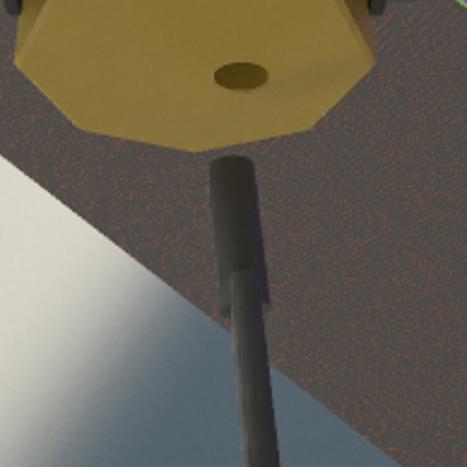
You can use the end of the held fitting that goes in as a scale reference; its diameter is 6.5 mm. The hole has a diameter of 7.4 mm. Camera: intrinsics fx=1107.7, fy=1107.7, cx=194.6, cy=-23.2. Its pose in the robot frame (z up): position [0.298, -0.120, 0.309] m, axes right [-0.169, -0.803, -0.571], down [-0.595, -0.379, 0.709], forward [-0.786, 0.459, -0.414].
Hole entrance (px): [241, 78]
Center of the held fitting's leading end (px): [230, 165]
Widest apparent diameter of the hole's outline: 55 px
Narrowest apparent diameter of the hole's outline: 29 px
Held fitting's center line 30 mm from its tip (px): [254, 397]
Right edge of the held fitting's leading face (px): [254, 163]
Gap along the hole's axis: 9.2 mm
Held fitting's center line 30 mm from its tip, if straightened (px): [235, 395]
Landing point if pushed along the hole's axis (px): [229, 106]

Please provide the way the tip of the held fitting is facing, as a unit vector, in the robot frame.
[0.04, 0.63, -0.77]

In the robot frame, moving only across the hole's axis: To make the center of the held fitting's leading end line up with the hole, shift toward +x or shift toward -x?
+x

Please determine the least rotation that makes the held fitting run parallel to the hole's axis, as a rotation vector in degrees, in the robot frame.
[-4, 2, 1]

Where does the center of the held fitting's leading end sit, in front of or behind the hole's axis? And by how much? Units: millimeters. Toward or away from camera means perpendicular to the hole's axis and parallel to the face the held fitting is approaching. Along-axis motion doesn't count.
Behind, 7.2 mm

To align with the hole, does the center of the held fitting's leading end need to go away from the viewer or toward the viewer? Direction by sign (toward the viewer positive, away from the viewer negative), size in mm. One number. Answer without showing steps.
7.2

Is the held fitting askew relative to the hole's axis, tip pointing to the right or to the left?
Left

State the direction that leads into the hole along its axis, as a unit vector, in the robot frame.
[0.00, 0.58, -0.82]
